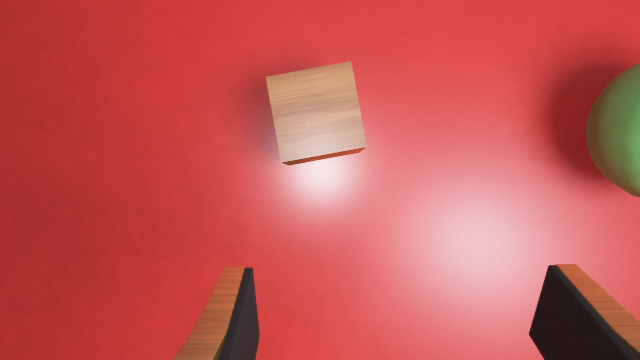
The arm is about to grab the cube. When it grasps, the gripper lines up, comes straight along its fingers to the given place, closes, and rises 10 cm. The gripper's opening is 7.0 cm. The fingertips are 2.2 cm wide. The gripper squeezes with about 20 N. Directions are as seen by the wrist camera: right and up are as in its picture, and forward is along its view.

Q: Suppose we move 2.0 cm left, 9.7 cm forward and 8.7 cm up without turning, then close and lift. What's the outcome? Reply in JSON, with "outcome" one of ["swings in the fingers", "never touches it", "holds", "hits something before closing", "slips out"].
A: {"outcome": "holds"}

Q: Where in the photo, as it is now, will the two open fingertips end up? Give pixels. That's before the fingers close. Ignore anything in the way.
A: [248, 67] and [389, 66]

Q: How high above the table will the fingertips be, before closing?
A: 2.7 cm

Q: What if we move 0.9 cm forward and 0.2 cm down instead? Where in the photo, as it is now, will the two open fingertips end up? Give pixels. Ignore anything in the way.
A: [262, 300] and [519, 299]

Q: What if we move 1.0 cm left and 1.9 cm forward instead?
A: [231, 282] and [467, 281]

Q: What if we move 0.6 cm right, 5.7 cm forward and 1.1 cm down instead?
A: [296, 284] and [474, 283]

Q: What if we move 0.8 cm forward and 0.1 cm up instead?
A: [261, 289] and [519, 288]
